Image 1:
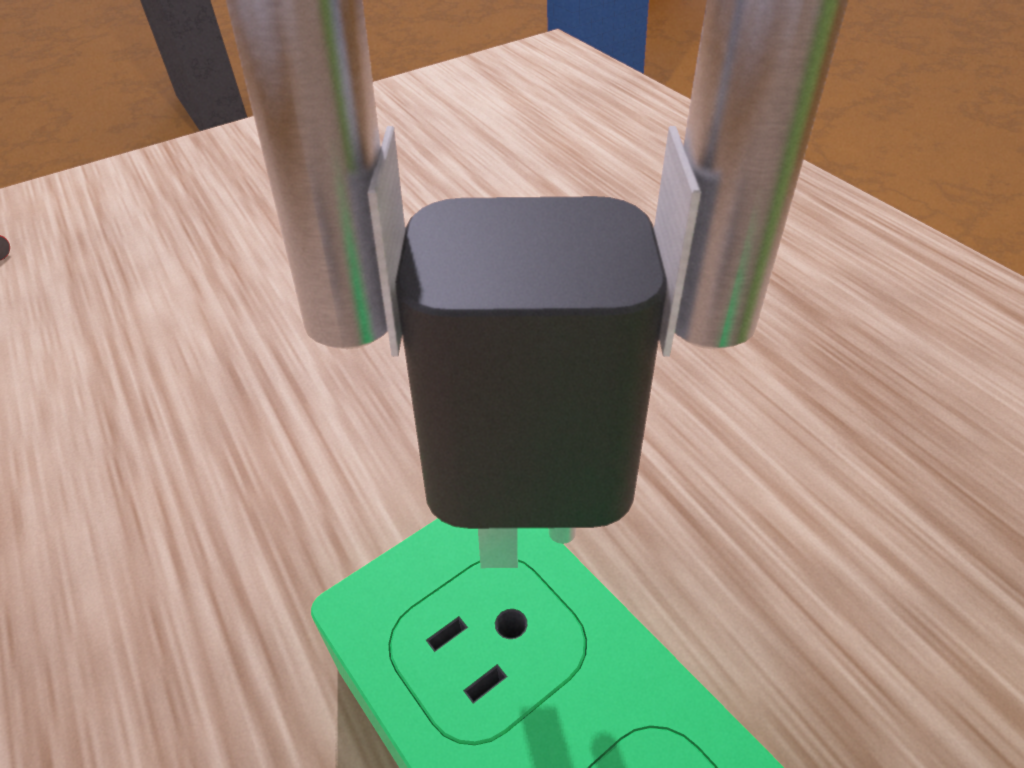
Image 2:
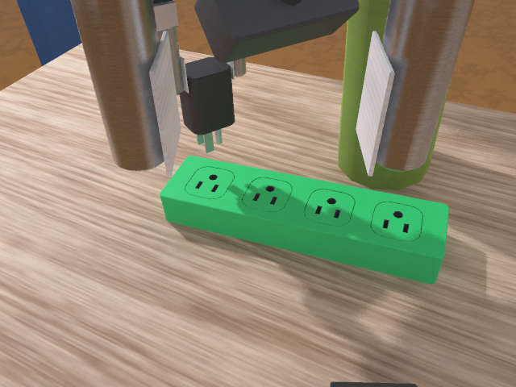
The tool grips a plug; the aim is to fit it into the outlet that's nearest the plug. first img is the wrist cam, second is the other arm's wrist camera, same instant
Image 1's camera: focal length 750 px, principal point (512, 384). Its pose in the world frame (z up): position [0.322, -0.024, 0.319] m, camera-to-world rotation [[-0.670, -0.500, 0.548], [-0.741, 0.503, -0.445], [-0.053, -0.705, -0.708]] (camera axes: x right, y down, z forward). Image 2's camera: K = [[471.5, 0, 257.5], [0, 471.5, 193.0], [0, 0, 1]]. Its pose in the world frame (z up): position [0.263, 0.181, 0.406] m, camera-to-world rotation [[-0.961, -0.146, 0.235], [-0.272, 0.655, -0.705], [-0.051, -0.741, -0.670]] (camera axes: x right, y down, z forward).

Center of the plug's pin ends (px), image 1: (528, 534)
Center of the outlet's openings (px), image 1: (487, 641)
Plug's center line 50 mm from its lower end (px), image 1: (529, 307)
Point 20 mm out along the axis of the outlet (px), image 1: (478, 589)
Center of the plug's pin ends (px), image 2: (212, 145)
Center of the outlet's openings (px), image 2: (209, 182)
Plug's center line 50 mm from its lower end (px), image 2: (204, 80)
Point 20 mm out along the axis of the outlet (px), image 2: (206, 160)
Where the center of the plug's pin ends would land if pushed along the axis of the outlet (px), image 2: (216, 172)
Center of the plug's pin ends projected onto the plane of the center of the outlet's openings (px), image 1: (533, 604)
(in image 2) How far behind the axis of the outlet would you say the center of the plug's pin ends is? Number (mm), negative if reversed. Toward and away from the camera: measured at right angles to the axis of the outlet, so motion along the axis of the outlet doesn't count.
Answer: +10.4
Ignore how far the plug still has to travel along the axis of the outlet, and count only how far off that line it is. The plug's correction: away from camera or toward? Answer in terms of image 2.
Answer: Toward the camera.
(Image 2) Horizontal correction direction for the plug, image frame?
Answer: left
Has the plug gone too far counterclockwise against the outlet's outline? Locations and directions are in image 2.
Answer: No
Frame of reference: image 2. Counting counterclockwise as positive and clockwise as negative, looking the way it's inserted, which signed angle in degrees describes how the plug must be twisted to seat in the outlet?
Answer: 38°
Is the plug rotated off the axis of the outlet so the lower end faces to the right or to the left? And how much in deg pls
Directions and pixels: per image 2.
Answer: Left, 1°
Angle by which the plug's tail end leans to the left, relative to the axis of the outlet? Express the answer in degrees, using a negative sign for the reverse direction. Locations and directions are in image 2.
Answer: -1
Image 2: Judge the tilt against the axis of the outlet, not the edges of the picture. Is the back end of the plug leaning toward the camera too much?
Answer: No
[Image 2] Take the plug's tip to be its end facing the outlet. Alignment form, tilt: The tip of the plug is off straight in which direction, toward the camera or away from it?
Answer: The tip is off straight by 3° toward the camera.
